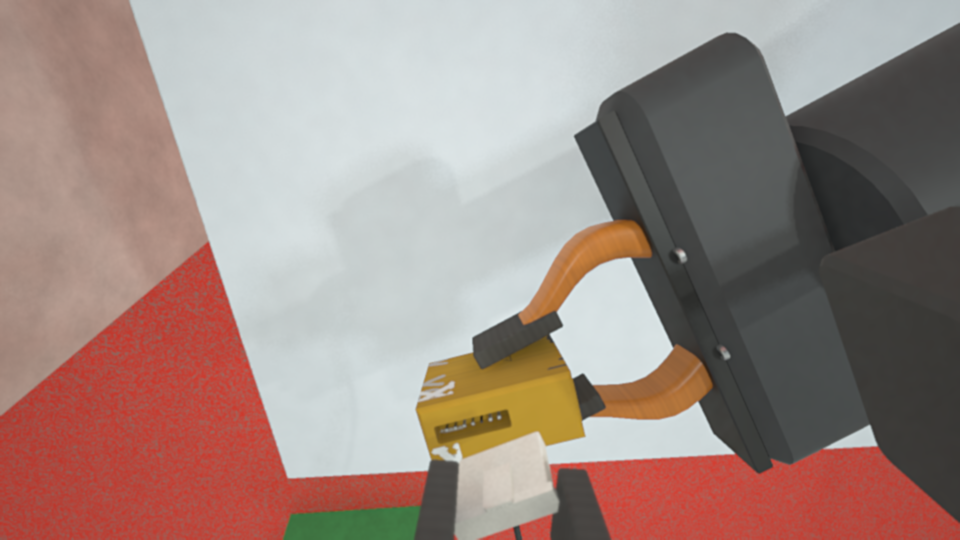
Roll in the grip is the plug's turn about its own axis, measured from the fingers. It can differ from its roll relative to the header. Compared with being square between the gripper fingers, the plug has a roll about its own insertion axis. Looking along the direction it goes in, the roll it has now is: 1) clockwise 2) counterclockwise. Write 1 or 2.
2
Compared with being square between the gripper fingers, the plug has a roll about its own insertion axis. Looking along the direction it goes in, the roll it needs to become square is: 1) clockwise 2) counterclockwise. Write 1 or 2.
1
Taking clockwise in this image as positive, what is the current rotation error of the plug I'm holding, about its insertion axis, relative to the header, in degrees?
-10°
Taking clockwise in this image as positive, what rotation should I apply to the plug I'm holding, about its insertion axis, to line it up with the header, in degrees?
+10°
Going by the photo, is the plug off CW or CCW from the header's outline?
It's off 10° CCW.
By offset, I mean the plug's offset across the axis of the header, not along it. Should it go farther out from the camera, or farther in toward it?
Farther out from the camera, 1 mm.
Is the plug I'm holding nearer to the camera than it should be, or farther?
It's nearer than it should be.
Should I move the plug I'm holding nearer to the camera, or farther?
I should move it farther.
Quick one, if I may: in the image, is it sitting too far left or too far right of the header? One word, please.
right
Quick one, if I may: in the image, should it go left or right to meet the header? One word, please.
left
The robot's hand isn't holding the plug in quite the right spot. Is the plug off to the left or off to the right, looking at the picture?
It's off to the right.
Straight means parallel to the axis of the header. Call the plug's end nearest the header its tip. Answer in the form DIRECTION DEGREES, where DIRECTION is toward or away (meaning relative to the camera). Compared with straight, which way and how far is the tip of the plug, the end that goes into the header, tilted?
toward 8
